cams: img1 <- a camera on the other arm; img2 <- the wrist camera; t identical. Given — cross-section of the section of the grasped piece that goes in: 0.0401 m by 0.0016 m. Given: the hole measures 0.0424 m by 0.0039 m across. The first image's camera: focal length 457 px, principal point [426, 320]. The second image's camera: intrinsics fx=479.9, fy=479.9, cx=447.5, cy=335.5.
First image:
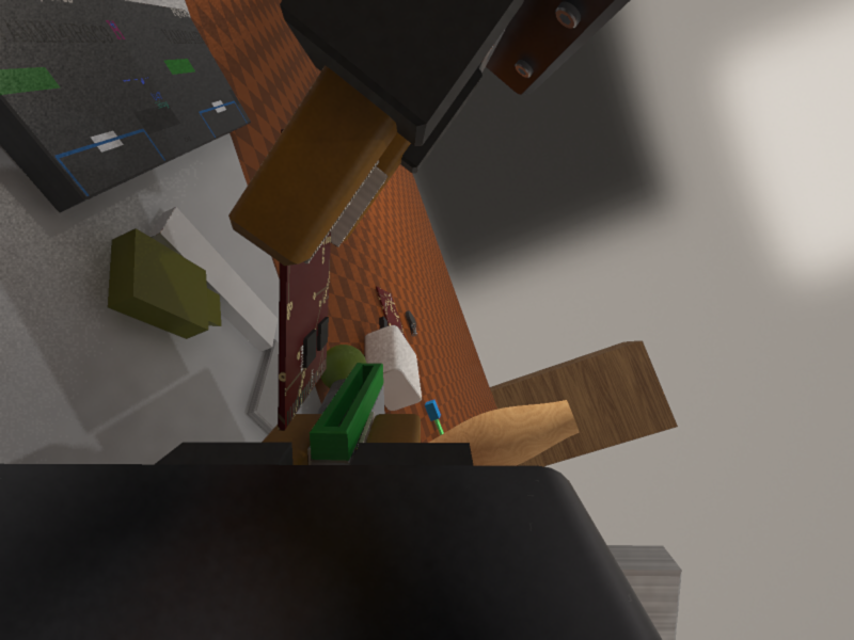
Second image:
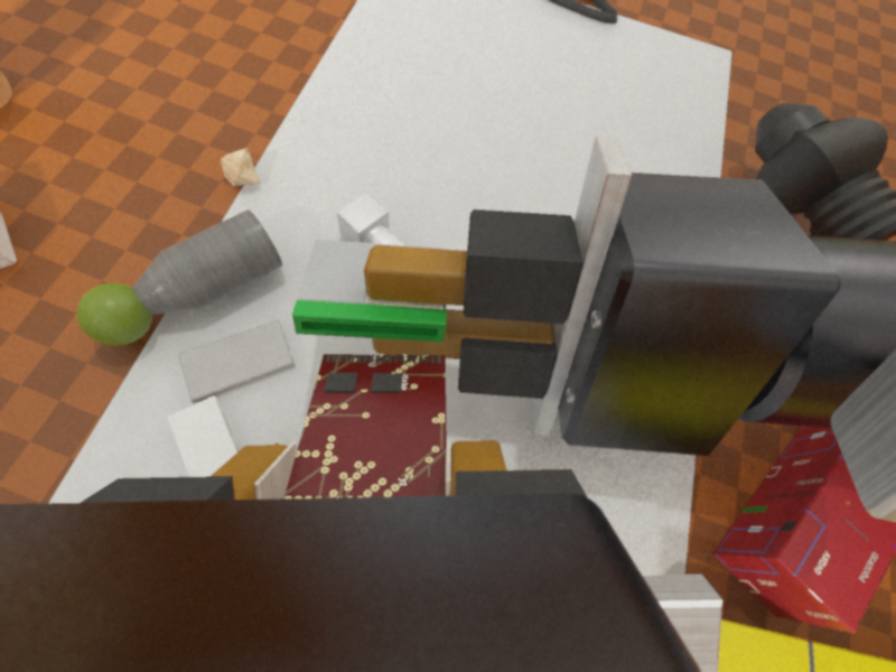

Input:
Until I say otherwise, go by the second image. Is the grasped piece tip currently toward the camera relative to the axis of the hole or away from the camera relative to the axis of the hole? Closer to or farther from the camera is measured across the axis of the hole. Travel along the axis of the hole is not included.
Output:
Away
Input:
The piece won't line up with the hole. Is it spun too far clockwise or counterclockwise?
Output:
It's spun 3° too far counterclockwise.
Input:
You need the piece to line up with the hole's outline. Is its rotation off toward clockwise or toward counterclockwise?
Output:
It's off toward counterclockwise.
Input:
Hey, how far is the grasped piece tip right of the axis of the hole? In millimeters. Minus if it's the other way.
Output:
5.7
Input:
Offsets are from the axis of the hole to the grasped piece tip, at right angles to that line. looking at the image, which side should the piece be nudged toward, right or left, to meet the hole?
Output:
left
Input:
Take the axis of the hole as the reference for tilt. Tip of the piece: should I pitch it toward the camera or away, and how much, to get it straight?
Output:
Toward, 5°
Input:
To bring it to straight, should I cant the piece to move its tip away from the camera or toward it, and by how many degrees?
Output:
Tip toward the camera, 5°
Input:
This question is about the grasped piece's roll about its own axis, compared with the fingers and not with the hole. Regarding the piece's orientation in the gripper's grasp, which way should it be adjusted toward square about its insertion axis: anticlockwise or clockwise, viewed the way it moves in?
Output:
Anticlockwise
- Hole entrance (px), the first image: [352, 390]
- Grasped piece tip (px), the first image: [305, 395]
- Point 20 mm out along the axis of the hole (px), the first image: [349, 319]
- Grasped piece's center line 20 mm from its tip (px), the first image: [307, 322]
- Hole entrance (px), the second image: [370, 329]
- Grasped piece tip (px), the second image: [384, 355]
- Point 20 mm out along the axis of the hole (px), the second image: [362, 379]
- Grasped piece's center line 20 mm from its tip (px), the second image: [379, 401]
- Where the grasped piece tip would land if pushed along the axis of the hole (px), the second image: [384, 354]
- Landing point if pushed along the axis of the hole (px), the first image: [305, 396]
